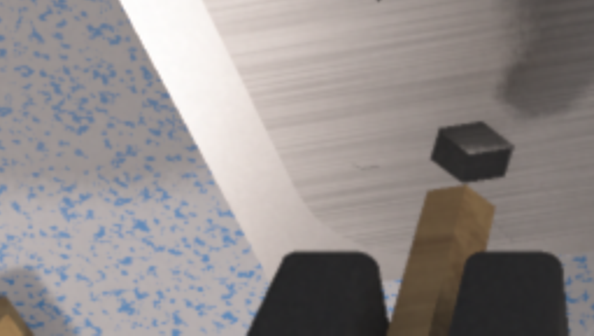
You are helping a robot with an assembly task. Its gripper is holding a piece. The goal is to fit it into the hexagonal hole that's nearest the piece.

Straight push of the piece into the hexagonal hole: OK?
Yes. It's lined up and straight, so slide it straight in.
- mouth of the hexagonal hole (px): (472, 152)
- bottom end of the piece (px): (457, 211)
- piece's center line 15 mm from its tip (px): (427, 328)
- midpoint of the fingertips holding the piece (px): (431, 325)
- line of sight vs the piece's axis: 47°
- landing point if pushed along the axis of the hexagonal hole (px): (472, 152)
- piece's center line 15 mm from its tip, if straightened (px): (428, 330)
